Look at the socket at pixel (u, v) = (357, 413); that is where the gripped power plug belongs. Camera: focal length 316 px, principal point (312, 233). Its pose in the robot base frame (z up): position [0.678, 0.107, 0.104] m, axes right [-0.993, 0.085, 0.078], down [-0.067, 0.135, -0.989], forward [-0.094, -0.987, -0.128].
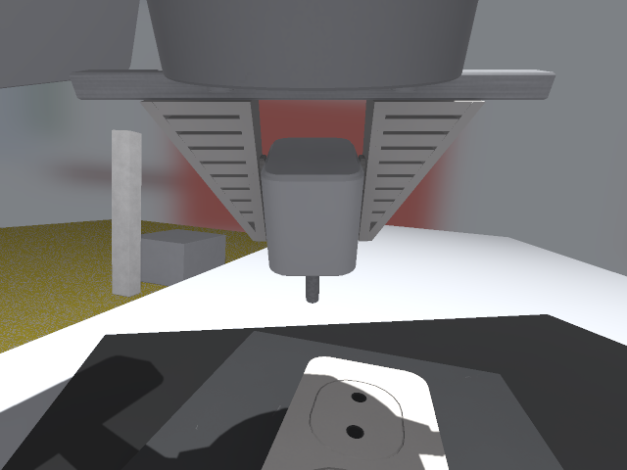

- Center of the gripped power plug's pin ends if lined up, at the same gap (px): (370, 288)
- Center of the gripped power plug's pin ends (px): (312, 281)
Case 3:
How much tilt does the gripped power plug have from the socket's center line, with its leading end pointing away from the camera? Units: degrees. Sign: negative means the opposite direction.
25
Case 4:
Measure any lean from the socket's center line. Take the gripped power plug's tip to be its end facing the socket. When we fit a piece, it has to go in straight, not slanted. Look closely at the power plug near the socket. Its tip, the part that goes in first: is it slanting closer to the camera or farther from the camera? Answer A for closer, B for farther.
B
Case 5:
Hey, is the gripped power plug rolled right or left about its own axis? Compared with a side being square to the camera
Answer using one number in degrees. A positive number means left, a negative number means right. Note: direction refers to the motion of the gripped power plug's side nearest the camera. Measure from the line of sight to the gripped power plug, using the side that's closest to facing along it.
0
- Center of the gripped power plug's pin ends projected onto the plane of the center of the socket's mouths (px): (302, 402)
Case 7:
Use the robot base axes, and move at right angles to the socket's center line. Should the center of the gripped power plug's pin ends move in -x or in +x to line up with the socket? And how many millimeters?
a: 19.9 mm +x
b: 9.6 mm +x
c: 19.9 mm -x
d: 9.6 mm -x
c
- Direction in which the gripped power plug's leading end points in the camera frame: [0.00, 0.85, 0.53]
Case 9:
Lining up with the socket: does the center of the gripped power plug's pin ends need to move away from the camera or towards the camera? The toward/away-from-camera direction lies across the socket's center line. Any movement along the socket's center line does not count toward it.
Towards
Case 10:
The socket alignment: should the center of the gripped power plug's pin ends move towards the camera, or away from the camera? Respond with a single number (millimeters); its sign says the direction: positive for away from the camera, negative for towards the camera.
-1.5
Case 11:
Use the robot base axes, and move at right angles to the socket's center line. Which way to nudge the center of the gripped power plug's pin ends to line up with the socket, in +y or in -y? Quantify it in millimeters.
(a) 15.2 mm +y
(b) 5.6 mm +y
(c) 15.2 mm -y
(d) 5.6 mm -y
b
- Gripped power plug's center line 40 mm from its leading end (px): (312, 176)
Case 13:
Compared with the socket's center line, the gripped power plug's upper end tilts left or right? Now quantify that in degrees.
Left, 1°
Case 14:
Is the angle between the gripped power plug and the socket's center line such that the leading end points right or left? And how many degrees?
Right, 1°
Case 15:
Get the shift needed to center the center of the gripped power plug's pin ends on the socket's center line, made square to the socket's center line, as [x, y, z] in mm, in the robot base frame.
[-19.9, 5.6, 0.0]
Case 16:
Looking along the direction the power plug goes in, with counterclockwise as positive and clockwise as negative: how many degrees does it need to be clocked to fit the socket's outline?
-13°
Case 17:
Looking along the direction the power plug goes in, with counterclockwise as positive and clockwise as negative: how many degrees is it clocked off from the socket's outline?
13°
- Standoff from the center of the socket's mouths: 47.5 mm
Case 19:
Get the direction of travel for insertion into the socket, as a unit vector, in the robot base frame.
[0.00, 0.00, -1.00]
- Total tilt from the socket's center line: 25°
